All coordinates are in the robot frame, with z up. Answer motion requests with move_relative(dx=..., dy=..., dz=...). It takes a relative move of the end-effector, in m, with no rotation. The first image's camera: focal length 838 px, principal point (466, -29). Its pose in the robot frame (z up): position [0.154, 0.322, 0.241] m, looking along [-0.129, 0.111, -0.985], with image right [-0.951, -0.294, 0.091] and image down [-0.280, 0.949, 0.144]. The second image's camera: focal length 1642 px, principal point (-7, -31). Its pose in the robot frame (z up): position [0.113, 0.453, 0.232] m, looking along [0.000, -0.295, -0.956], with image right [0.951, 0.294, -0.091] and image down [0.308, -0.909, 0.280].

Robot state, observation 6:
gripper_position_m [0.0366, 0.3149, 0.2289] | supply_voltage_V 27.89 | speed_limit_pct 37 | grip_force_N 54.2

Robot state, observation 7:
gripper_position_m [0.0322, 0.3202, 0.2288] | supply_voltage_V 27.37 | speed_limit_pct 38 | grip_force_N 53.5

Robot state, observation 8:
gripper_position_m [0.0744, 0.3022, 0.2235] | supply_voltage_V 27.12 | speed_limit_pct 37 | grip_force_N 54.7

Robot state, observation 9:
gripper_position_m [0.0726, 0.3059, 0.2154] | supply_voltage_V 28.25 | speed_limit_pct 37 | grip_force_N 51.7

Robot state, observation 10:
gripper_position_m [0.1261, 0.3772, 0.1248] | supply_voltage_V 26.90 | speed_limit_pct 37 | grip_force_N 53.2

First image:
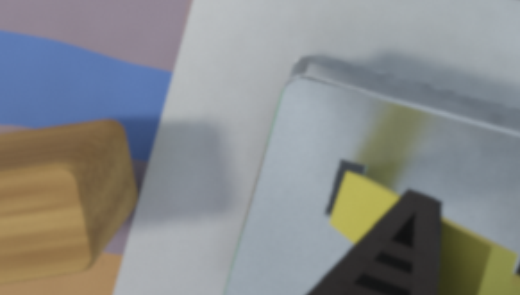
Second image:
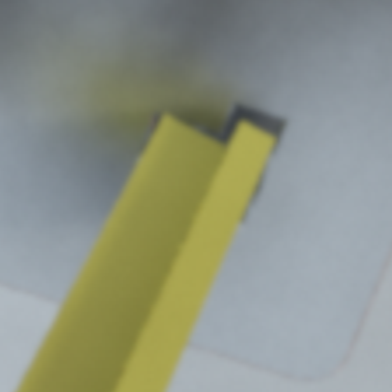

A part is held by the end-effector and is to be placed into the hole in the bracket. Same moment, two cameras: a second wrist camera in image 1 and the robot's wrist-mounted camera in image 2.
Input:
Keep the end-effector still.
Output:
move_relative(dx=0.0000, dy=0.0000, dz=0.0000)
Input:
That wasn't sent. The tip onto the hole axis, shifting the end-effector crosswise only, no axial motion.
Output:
move_relative(dx=0.0004, dy=-0.0012, dz=0.0000)
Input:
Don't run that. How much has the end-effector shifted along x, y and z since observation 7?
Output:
[0.0939, 0.0570, -0.1040]
